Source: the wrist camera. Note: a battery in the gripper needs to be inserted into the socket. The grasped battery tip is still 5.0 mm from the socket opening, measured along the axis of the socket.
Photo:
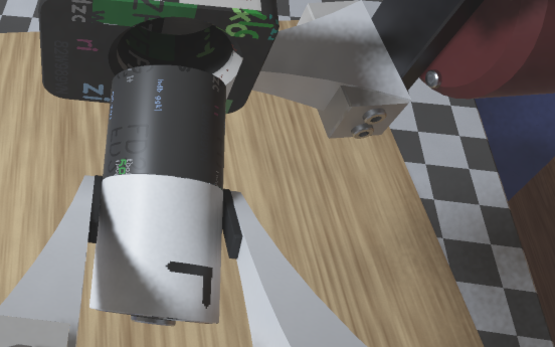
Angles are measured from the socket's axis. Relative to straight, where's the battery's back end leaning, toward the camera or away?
It's leaning away from the camera.
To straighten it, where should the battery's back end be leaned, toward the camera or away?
It should be leaned toward the camera.
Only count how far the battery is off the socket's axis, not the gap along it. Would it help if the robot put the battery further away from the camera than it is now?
No
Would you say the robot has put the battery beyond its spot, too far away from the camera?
Yes
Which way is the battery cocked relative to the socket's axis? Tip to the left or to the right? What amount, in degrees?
2° right
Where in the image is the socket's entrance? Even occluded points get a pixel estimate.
[173, 61]
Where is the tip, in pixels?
[168, 85]
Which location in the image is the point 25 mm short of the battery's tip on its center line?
[161, 193]
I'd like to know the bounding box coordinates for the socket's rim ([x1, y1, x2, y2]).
[116, 22, 233, 94]
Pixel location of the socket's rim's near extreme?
[174, 22]
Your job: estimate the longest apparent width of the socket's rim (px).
117
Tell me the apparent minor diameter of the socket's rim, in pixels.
72
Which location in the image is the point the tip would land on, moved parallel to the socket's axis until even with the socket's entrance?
[168, 68]
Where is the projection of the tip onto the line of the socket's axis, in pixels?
[173, 79]
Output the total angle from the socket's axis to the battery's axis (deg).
15
